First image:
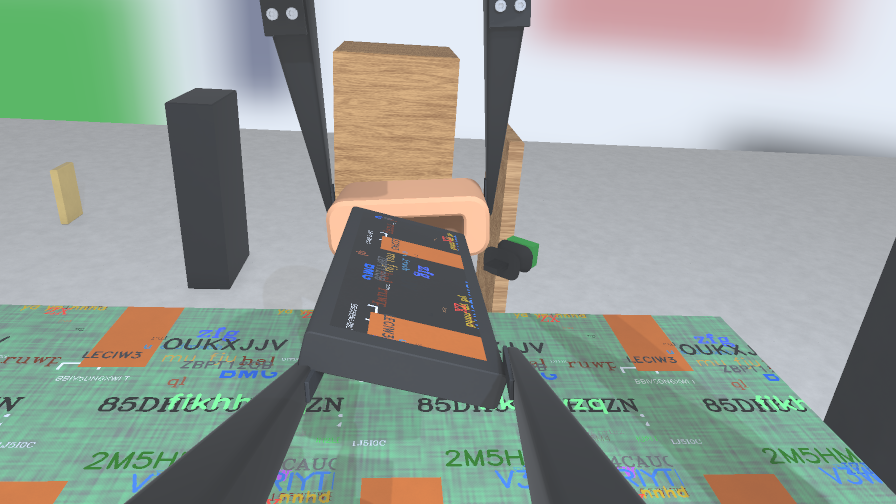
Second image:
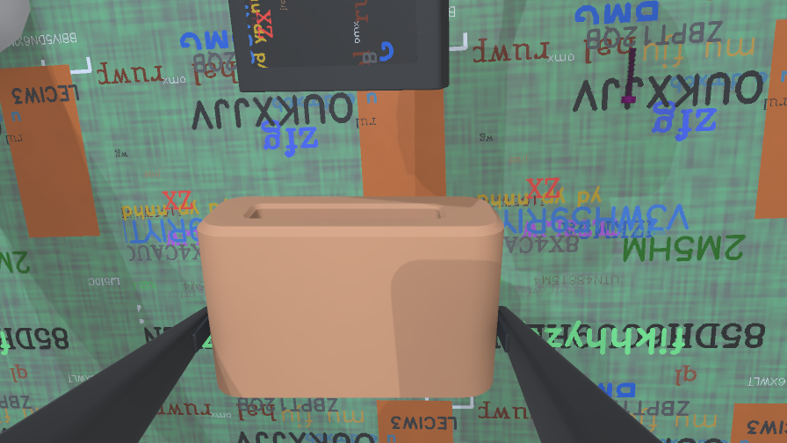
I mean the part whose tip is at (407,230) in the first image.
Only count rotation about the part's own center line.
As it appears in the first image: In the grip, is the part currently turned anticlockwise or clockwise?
clockwise
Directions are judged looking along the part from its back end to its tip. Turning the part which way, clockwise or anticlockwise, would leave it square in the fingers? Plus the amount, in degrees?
17° anticlockwise
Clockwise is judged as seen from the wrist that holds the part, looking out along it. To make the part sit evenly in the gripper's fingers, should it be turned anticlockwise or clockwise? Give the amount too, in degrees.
17° anticlockwise
